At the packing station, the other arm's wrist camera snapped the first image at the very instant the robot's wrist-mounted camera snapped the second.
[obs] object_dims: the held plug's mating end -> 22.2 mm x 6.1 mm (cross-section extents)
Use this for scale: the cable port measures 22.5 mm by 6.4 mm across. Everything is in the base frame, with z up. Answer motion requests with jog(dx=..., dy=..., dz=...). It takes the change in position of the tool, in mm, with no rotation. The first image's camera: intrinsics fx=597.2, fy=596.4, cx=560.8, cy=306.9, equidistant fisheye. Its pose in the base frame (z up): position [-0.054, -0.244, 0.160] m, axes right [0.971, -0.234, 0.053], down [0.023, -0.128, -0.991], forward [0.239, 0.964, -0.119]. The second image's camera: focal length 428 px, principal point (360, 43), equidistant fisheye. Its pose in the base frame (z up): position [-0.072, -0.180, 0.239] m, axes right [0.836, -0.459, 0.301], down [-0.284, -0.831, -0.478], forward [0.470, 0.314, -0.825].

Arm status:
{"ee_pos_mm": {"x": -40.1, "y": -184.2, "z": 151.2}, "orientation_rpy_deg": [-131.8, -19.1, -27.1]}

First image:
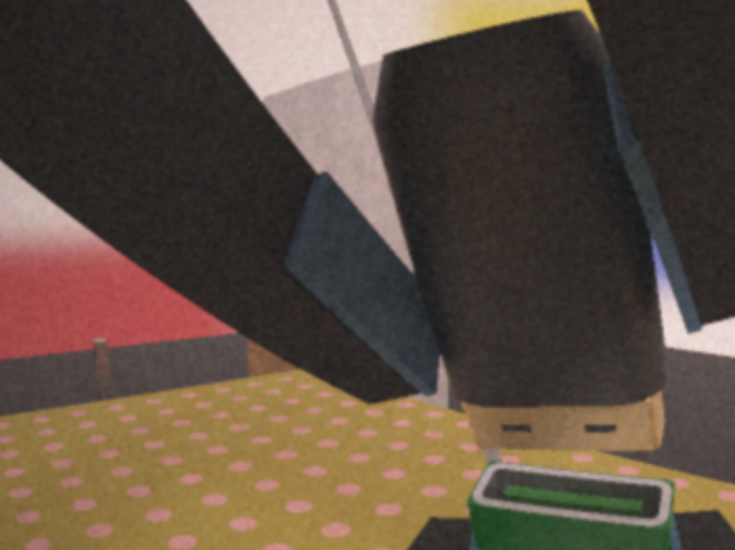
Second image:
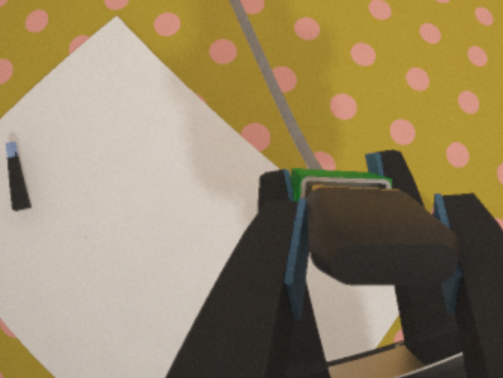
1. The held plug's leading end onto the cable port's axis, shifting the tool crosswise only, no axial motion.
jog(dx=0.0, dy=0.0, dz=0.0)
